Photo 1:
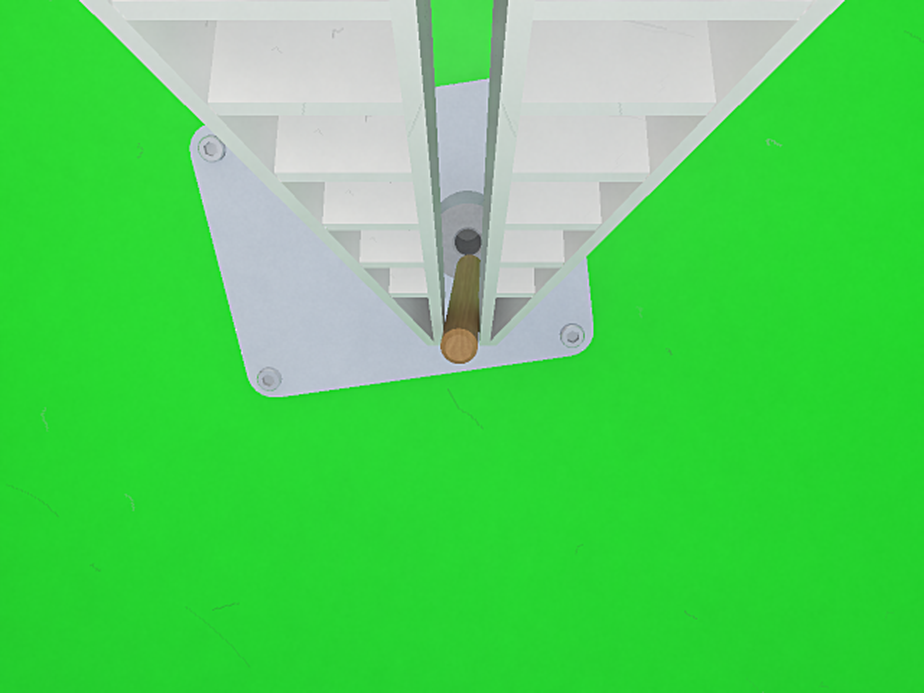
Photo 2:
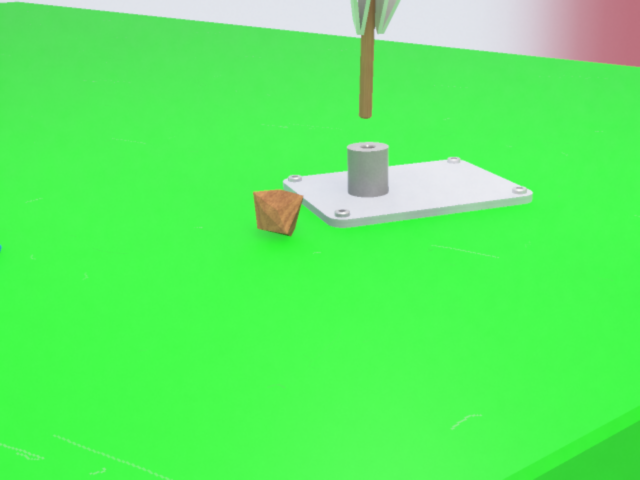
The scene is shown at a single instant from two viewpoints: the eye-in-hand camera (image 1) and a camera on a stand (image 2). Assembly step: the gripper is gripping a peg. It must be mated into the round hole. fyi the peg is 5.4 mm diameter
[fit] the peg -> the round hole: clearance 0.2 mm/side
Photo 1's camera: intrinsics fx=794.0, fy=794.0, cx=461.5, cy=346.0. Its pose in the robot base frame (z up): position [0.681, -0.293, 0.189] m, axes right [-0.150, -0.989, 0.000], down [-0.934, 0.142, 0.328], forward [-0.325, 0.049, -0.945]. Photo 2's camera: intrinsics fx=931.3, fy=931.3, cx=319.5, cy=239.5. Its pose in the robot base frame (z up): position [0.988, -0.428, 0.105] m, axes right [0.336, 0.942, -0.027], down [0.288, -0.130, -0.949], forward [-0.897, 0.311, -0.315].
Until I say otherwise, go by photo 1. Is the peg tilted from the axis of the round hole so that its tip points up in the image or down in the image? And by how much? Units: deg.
0°
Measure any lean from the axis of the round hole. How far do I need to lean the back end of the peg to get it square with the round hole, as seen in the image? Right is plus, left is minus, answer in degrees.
2°
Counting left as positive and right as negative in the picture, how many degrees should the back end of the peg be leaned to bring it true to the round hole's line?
-2°
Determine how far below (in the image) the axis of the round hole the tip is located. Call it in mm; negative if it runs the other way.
3
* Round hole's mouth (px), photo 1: x=468, y=242
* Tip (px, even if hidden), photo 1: x=469, y=267
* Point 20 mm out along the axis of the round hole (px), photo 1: x=468, y=264
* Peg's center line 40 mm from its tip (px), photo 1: x=461, y=327
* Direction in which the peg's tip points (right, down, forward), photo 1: [0.04, -0.33, 0.94]
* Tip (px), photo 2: x=365, y=117
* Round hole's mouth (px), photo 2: x=367, y=146
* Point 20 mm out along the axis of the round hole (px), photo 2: x=367, y=97
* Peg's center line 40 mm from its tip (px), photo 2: x=368, y=15
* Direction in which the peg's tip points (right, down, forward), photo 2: [-0.01, 0.95, 0.31]
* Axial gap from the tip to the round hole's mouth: 11 mm
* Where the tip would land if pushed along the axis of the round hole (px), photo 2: x=365, y=145
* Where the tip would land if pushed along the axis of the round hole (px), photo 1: x=469, y=254
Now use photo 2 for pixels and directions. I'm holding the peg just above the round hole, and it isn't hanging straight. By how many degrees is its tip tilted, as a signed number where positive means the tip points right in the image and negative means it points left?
-2°
